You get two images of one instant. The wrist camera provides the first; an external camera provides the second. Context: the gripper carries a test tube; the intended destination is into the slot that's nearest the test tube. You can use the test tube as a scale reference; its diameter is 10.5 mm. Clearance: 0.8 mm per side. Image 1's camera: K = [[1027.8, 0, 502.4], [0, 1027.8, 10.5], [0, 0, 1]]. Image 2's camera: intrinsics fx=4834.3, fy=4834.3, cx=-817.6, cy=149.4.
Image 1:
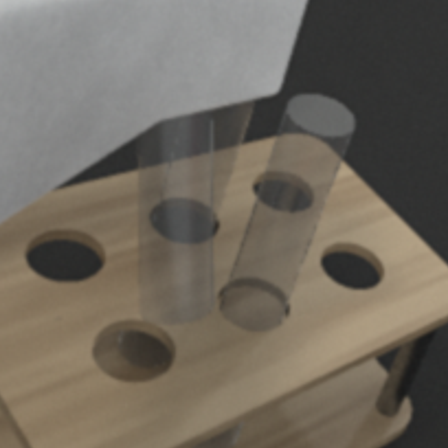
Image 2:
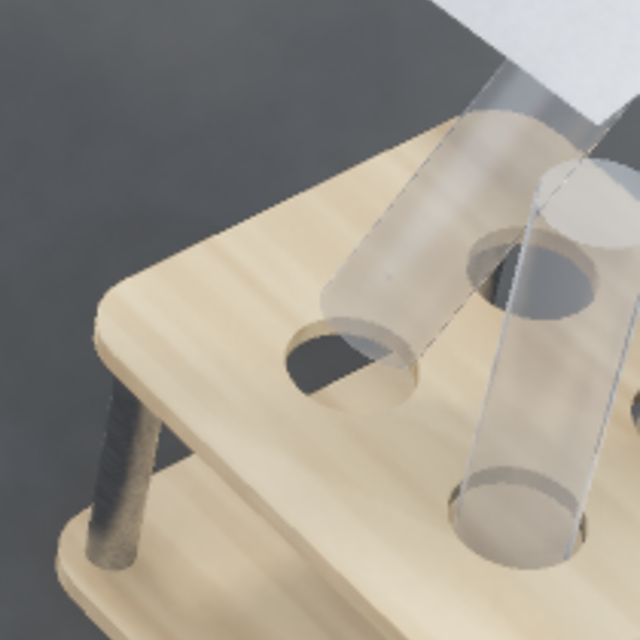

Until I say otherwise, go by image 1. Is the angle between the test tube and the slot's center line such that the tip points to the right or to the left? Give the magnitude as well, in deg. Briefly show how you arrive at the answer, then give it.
Tip at [176, 314]
20 mm back along its center line: [175, 179]
If it were straight, that would be at [209, 211]
The difference has a component of 42.1 px to the left
At about 7.19 px/mm, that's 42.1 / 7.19 = 5.9 mm
Its rear end leans asin(5.9 / 20) = 17° that way, so its tip points to the right
So: right, 17 degrees

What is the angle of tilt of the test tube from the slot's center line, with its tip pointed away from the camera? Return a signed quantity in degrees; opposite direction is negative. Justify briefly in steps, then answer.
If it were straight, the test tube would be seen about 45° from end-on
It's seen about 74° from end-on
Its rear end leans 74 - 45 = 29° further from the camera, so its tip points nearer to the camera
So: -29

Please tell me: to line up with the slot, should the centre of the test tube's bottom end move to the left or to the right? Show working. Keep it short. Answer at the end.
Tip at [176, 314], slot at [134, 350]
Gap along the axis ≈ 8.9 mm
Pushed straight in, it lands at [163, 356]
Its miss has a component of 29.9 px to the right
Scale that way ≈ 6.86 px/mm
Offset = 29.9 / 6.86 = 4.4 mm
So: left
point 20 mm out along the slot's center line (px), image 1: [164, 250]
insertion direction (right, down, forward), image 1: [-0.36, 0.84, 0.41]
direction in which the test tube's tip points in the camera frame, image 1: [0.00, 1.00, 0.01]
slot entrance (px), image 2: [352, 365]
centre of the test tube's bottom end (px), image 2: [364, 332]
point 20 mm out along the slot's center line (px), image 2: [386, 210]
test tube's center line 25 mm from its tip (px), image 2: [535, 121]
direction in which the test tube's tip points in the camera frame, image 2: [-0.48, 0.75, 0.45]
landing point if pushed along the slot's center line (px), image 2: [349, 399]

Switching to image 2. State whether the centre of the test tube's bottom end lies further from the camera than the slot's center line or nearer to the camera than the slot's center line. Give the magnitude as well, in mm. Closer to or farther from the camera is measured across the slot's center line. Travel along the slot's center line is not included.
nearer, 4.3 mm

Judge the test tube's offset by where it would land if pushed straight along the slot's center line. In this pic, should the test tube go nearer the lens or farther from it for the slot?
Farther
